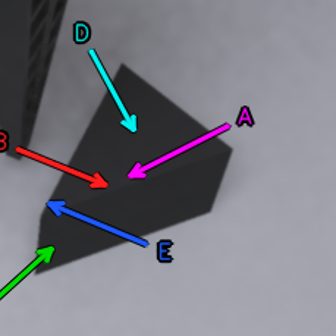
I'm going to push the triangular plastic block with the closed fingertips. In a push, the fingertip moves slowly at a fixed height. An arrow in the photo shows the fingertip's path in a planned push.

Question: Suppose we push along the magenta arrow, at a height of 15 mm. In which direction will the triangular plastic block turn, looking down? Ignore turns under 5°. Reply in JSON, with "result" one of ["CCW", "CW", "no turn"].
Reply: {"result": "no turn"}
